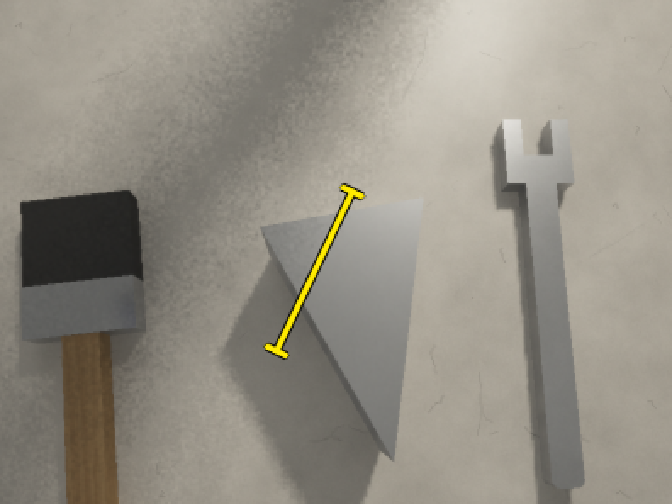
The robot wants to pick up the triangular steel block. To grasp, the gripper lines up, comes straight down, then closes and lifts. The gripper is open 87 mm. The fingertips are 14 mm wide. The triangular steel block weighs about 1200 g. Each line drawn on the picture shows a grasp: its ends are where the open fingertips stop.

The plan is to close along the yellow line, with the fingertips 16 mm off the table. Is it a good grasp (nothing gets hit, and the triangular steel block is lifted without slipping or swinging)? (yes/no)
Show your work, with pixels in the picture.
Open fingertips: (276, 351) and (352, 191)
Way in: clear.
The fingers overlap it by 25 mm from their tips.
They meet a corner or a slope.
That's too steep for friction to hold.
Answer: no
